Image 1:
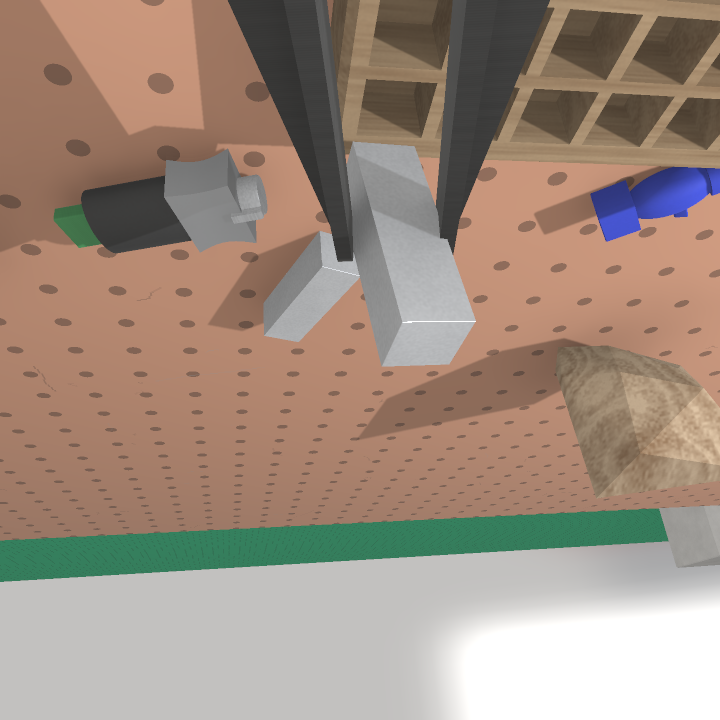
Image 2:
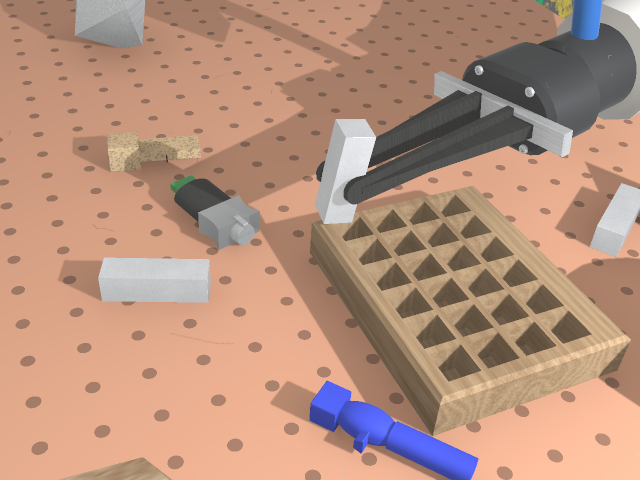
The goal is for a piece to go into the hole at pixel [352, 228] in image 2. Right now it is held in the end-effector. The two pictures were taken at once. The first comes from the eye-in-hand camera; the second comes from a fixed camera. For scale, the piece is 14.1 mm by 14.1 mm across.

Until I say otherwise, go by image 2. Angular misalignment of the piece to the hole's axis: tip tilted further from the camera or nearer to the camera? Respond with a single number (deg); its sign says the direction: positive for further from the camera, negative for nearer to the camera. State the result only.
1

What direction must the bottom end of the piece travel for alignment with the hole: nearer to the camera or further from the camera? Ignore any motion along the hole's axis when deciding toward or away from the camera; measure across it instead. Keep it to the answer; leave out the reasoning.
Further

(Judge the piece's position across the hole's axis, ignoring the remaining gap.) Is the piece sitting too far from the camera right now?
No

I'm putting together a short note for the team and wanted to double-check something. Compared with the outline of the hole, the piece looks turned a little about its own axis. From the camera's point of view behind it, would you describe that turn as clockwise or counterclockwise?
Clockwise

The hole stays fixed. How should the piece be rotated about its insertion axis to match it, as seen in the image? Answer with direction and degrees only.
counterclockwise 6 degrees

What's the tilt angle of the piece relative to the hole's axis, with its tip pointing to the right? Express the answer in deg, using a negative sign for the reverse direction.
-8

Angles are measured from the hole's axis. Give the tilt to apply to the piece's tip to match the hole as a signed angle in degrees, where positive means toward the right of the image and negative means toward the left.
+8°

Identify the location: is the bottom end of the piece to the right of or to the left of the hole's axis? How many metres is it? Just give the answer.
Left, 0.0098 m

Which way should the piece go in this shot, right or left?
It should go right.

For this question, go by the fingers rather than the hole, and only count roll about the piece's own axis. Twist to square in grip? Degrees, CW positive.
-17°

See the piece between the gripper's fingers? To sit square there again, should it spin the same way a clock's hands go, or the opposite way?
It should spin the opposite way to a clock's hands, by 17°.
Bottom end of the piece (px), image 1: [375, 169]
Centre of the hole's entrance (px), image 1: [395, 110]
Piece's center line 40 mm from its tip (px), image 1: [417, 310]
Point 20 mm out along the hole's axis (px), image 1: [406, 180]
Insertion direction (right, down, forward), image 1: [-0.09, -0.89, 0.44]
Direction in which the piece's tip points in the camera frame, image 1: [-0.19, -0.83, 0.53]
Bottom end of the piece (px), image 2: [333, 213]
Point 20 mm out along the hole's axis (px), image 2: [356, 194]
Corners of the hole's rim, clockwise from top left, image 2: [331, 222], [359, 216], [374, 234], [345, 241]
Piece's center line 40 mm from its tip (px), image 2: [351, 143]
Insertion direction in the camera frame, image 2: [-0.06, 0.78, 0.62]
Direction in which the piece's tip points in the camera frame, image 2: [-0.19, 0.75, 0.64]
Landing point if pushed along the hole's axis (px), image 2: [332, 228]
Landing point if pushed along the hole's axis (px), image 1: [372, 141]
